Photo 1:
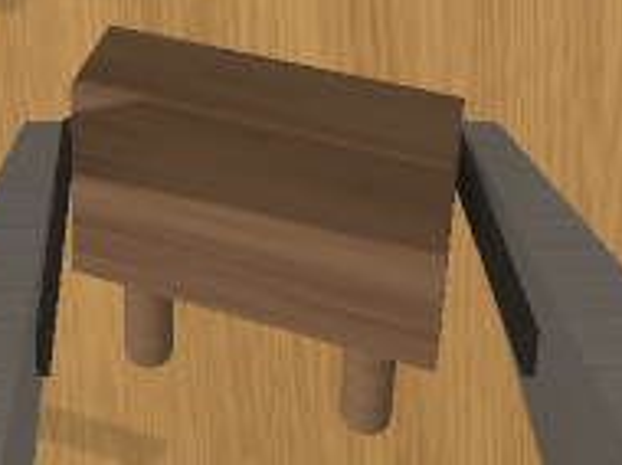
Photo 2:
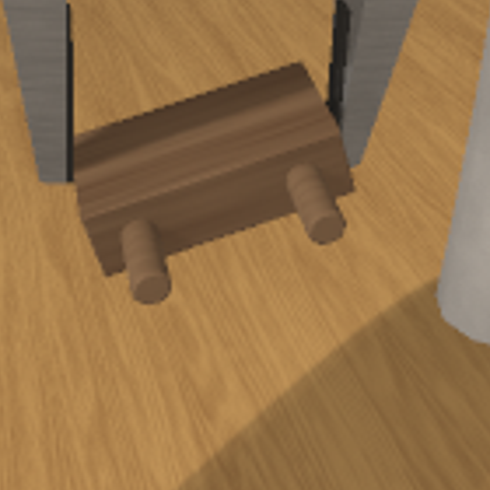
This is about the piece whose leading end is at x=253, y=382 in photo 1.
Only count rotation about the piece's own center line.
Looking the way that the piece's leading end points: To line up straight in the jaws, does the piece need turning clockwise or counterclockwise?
Counterclockwise
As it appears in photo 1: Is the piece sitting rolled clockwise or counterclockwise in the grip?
Clockwise
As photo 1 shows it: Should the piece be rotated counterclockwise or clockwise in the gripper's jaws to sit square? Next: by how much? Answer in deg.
18 degrees counterclockwise
